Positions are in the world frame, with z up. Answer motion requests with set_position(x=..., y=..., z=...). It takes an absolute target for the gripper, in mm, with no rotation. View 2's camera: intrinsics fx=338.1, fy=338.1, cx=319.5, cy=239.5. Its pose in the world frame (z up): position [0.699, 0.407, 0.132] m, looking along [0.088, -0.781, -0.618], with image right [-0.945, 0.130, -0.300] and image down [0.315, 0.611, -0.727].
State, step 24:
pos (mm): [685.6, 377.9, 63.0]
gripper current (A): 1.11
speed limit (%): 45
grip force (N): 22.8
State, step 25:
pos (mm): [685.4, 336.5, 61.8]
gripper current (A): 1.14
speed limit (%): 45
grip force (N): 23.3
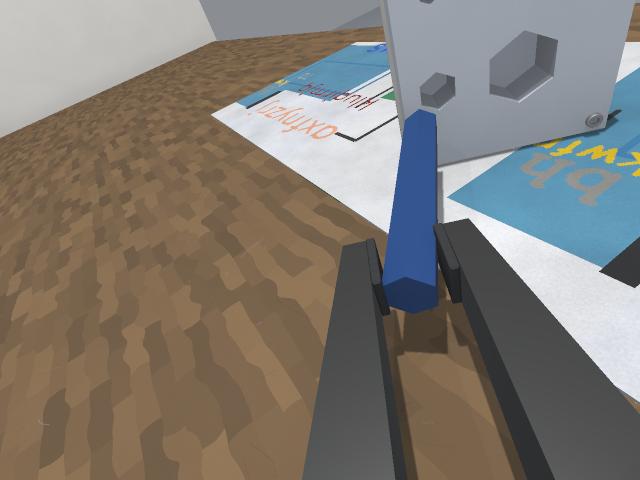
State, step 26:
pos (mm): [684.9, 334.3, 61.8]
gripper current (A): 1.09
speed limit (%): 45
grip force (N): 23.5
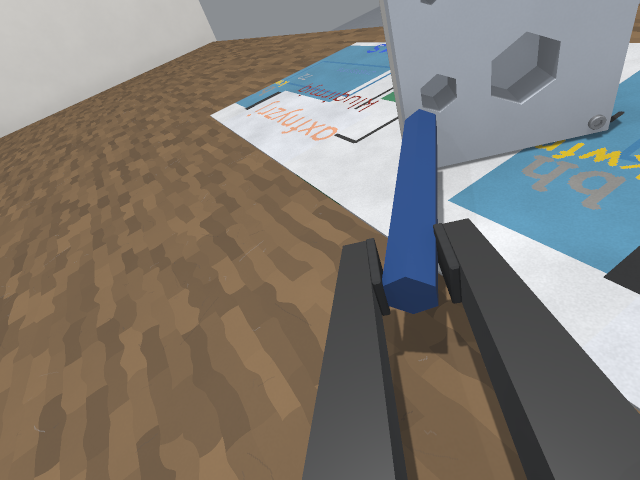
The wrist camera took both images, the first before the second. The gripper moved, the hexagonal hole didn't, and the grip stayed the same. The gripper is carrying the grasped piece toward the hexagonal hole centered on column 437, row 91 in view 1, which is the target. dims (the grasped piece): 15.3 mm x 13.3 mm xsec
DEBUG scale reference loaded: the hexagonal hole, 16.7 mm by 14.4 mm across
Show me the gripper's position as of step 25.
[685.4, 336.5, 61.8]

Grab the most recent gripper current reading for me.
1.09 A
